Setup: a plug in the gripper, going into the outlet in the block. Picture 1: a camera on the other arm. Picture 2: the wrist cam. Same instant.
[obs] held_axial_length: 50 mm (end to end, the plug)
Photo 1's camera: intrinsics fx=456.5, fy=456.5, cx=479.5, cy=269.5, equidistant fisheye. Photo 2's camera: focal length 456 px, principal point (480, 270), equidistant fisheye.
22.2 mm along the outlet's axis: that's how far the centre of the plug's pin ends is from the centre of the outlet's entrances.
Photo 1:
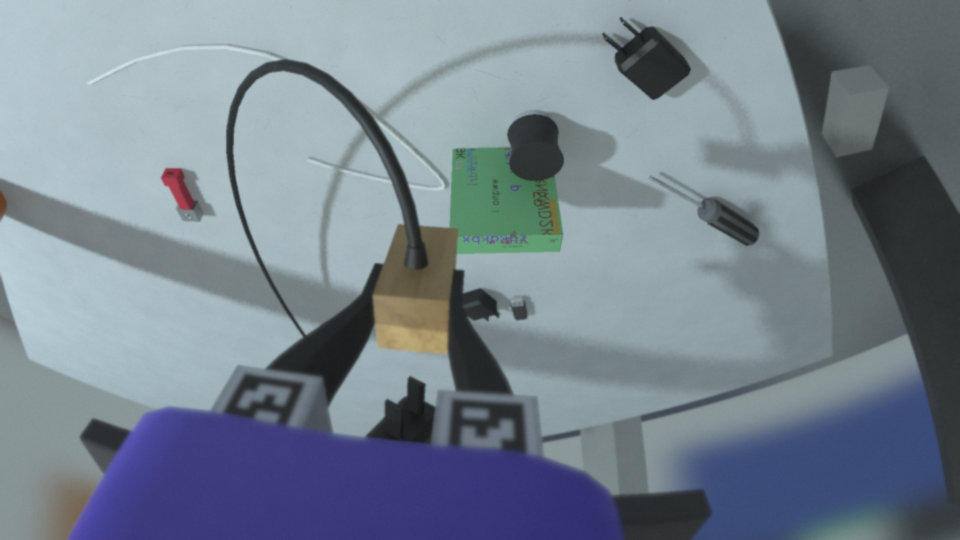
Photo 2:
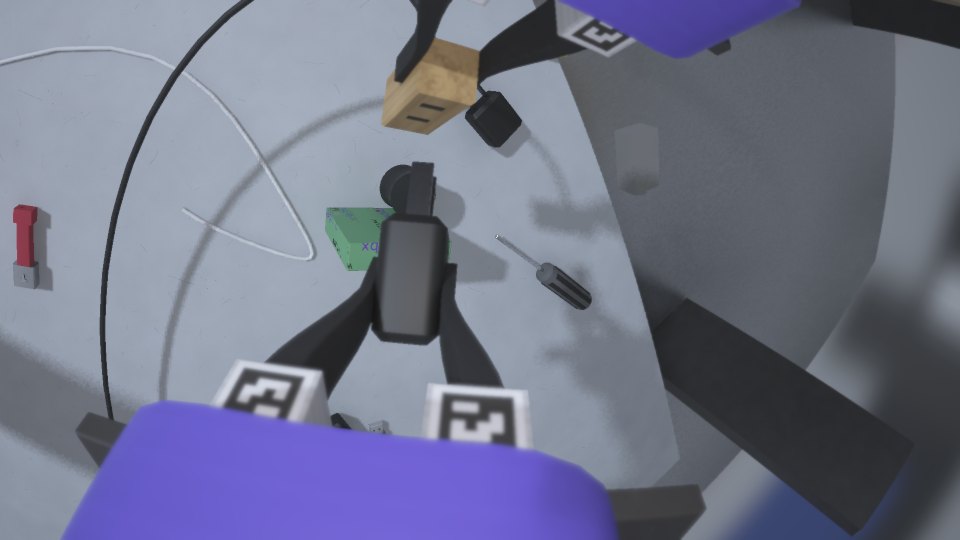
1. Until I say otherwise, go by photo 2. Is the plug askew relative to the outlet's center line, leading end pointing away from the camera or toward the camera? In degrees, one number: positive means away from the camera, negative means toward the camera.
4
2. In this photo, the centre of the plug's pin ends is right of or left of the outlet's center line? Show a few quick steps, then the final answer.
Leading end at (425, 169), outlet at (424, 113)
Gap along the axis ≈ 22.2 mm
Pushed straight in, it lands at (431, 100)
Its miss has a component of 5.3 px right
Scale that way ≈ 3.14 px/mm
Offset = 5.3 / 3.14 = 1.7 mm
=> Right
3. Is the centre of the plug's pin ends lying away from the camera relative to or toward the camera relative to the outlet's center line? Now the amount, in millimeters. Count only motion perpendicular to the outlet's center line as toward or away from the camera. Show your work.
Photo 2: leading end at (425, 169), outlet at (424, 113)
Photo 1: leading end at (405, 391), outlet at (416, 317)
Let g be the gap along the axis, d the offset away from photo 2's camera, and s the offset to the right in photo 2
s ≈ 1.7 mm
In photo 2 it looks 16.5 mm out along the axis: 0.93 g + 0.37 d = 16.5
In photo 1 it looks 23.8 mm out along the axis: 0.76 g - 0.57 d + 0.31 s = 23.8
Solving: g = 22.2 mm, d = -11.2 mm
=> 11.2 mm toward
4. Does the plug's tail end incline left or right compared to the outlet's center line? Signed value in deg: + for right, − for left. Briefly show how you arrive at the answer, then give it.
Leading end at (425, 169)
50 mm back along its center line: (408, 341)
If it were straight, that would be at (413, 340)
The difference has a component of 4.7 px left
At about 3.5 px/mm, that's 4.7 / 3.5 = 1.3 mm
Its tail end leans asin(1.3 / 50) = 1° that way, so its leading end points right
=> -1
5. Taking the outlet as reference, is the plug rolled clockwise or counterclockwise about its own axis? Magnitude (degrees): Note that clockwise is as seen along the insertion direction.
27° counterclockwise
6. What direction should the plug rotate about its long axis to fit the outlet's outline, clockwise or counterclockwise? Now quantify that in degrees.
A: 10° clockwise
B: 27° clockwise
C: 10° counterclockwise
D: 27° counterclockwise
B
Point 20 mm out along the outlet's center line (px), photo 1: (417, 362)
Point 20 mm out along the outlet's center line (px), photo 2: (419, 171)
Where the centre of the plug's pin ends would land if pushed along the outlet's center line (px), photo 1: (403, 341)
